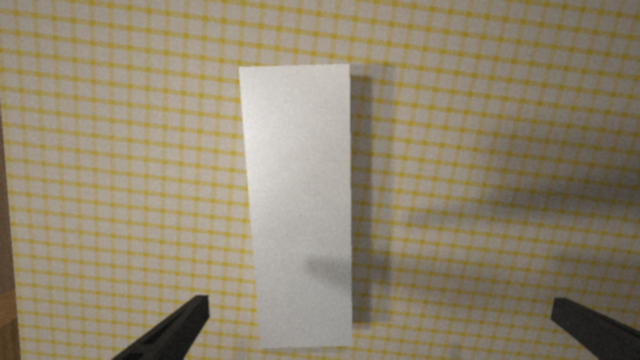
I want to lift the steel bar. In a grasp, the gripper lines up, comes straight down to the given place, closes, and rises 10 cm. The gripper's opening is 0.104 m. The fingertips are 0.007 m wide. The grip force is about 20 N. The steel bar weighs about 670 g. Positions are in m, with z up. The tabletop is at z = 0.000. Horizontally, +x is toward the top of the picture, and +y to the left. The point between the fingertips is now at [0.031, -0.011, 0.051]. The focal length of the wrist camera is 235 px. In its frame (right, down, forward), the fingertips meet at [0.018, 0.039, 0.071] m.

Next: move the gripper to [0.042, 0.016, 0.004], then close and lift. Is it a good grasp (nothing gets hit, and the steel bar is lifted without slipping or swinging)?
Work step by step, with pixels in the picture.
Open fingertips: [197, 219] and [408, 221]
Their height above the table: 0.004 m
Way in: clear.
The fingers overlap it by 0.011 m from their tips.
Width at the pads: 0.044 m
Once gripped, the pads press on it head-on.
Weight: about 670 g
Center of mass: [302, 214], 0.004 m horizontally from the middle of where it's gripped
The pads can hold that.
Answer: Yes
